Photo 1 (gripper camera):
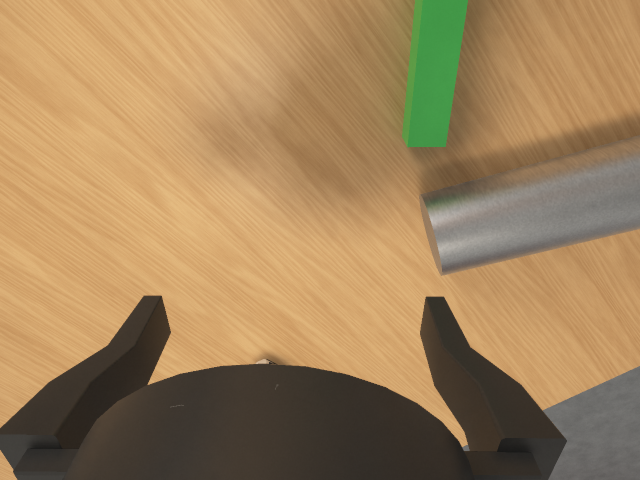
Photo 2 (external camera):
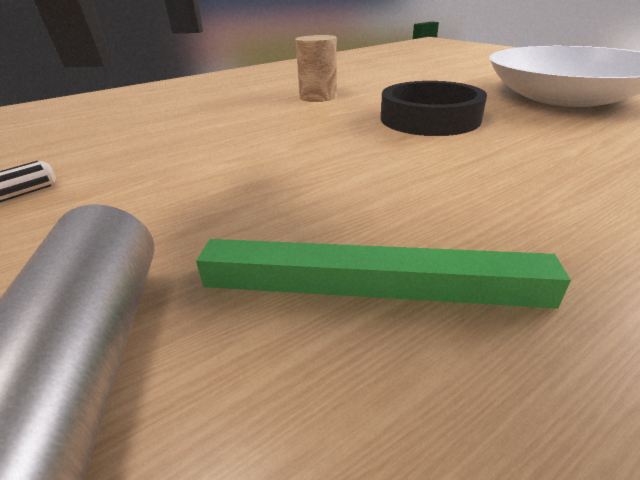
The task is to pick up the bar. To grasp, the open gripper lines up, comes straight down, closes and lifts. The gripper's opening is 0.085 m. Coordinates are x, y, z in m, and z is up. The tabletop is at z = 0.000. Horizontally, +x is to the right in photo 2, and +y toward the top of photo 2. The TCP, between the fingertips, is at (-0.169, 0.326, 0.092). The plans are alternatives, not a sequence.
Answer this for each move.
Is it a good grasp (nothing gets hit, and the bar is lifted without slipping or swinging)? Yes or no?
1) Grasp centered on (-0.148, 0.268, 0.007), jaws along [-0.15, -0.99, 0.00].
No
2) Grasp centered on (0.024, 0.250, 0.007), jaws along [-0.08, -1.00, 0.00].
No
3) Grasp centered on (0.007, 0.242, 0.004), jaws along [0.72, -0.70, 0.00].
No
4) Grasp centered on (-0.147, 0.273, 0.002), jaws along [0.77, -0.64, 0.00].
No
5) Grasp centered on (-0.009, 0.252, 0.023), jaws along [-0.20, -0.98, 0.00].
No
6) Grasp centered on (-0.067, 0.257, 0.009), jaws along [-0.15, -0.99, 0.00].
Yes
